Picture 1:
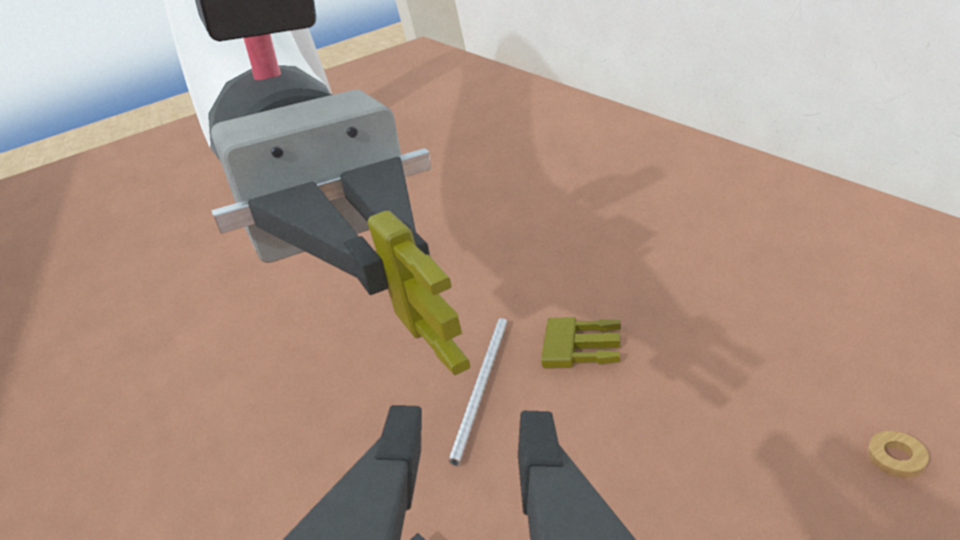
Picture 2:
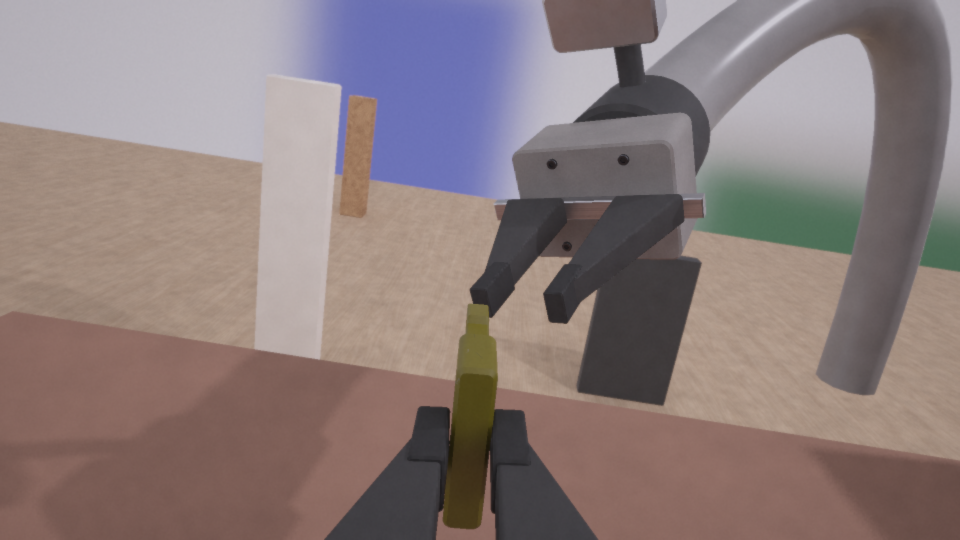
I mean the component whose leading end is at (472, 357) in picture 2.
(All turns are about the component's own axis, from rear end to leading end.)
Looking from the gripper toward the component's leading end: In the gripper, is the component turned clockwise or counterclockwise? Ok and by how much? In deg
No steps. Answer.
3° clockwise

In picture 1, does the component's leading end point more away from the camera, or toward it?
Toward

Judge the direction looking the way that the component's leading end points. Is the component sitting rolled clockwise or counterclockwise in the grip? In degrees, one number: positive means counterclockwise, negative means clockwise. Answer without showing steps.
-3

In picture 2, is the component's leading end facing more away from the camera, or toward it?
Away
